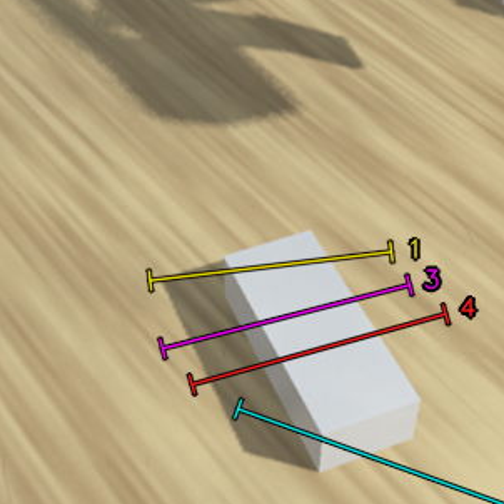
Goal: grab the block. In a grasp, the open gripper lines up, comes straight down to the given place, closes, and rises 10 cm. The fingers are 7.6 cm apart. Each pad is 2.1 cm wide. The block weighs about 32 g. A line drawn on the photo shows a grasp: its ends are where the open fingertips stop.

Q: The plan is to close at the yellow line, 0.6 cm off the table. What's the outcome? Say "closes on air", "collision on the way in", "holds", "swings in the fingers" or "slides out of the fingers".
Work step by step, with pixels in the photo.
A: Open fingertips: (150, 280) and (391, 251)
Way in: clear.
The fingers overlap it by 1.2 cm from their tips.
Width at the pads: 2.9 cm
Once gripped, the pads press on it about 5° from head-on.
Weight: about 32 g
Center of mass: (314, 343), 3.2 cm horizontally from the middle of where it's gripped
The pads can hold that.
Answer: holds
